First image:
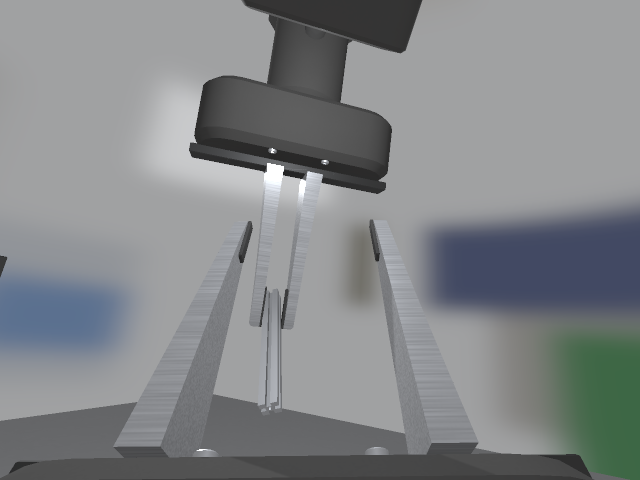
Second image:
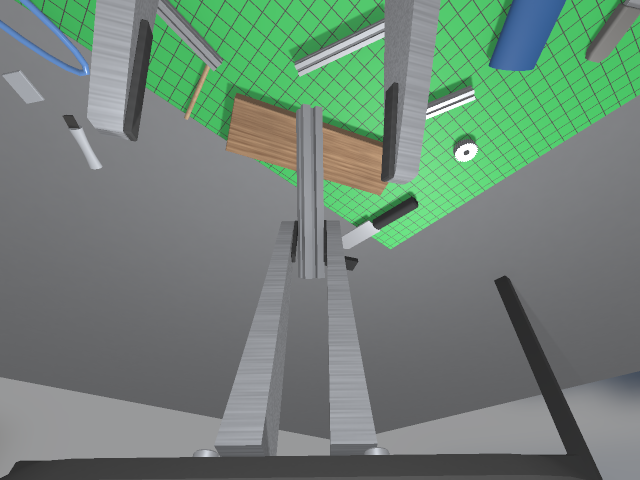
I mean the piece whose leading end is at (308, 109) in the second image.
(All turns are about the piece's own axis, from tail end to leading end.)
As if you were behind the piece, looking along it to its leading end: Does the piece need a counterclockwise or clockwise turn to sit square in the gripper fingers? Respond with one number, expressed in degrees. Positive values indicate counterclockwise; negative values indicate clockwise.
+25

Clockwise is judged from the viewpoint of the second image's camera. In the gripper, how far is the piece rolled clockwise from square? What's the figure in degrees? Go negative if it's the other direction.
+25

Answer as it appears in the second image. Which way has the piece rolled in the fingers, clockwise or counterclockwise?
clockwise

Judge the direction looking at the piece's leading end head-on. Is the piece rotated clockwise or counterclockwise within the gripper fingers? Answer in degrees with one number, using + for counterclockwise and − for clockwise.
+25
